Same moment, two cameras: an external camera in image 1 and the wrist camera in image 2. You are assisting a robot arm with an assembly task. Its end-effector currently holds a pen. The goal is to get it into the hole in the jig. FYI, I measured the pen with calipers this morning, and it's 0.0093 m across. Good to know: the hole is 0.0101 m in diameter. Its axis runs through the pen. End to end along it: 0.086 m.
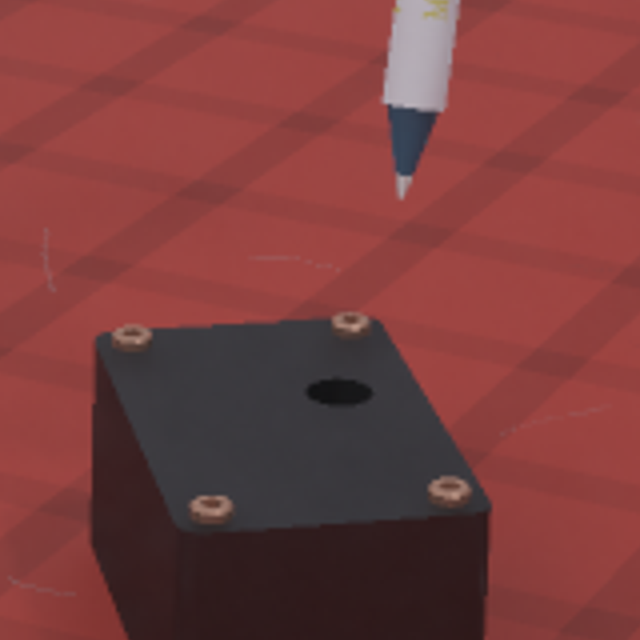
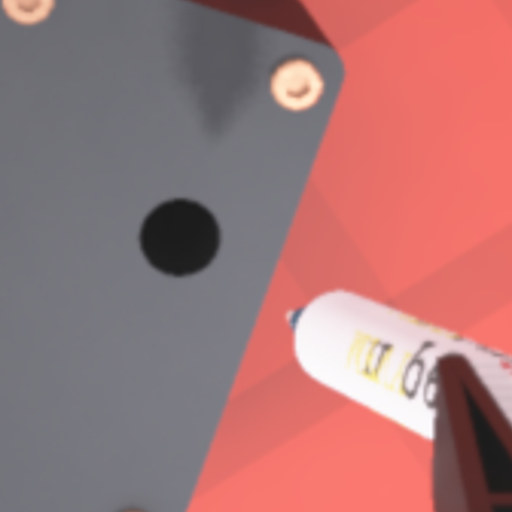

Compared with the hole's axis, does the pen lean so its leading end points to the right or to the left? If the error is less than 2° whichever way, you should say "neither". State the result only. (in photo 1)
Left
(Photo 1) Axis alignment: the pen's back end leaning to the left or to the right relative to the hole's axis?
Right
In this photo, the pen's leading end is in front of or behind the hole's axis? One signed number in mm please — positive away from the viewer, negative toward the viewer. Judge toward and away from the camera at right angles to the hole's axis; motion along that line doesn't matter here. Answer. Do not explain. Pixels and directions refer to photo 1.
6
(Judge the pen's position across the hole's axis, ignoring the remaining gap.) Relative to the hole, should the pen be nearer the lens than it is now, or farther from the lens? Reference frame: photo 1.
Nearer
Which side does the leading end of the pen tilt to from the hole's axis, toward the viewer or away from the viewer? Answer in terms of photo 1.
Toward
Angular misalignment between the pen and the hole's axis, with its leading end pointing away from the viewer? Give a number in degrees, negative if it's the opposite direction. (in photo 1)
-16
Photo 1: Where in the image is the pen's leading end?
(401, 197)
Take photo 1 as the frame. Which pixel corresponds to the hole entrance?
(339, 392)
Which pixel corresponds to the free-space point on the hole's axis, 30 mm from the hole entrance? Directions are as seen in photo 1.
(346, 203)
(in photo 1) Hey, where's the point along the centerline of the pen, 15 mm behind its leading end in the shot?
(414, 97)
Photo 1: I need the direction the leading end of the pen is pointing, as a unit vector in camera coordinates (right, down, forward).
[-0.13, 0.99, -0.01]
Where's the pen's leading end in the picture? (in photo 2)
(290, 315)
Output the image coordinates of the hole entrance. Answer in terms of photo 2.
(180, 237)
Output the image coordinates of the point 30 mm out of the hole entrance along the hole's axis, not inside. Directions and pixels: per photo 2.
(200, 324)
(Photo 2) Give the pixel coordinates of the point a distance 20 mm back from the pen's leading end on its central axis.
(363, 349)
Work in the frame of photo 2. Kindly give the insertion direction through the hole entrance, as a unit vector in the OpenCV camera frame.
[0.00, -0.18, 0.98]
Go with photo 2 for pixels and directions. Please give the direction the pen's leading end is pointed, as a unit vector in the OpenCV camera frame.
[-0.23, 0.01, 0.97]
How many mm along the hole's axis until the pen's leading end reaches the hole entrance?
29 mm
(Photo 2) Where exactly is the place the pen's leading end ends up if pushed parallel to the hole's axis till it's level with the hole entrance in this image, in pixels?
(260, 233)
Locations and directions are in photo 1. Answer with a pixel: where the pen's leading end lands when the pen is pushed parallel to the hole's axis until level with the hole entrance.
(393, 378)
